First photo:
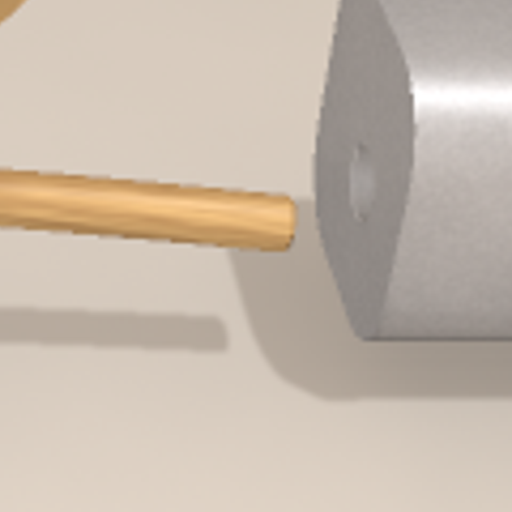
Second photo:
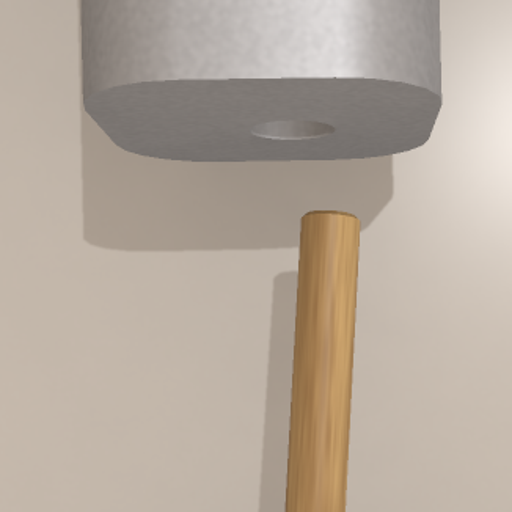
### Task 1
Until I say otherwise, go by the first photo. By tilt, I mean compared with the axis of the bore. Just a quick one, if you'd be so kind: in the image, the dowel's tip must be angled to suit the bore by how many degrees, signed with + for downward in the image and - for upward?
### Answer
-5°
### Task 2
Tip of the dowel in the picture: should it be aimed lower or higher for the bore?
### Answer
higher
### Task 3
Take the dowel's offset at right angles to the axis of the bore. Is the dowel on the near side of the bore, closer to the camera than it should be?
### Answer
Yes
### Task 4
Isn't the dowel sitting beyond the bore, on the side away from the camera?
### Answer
No
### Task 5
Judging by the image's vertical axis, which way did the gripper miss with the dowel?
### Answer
Down
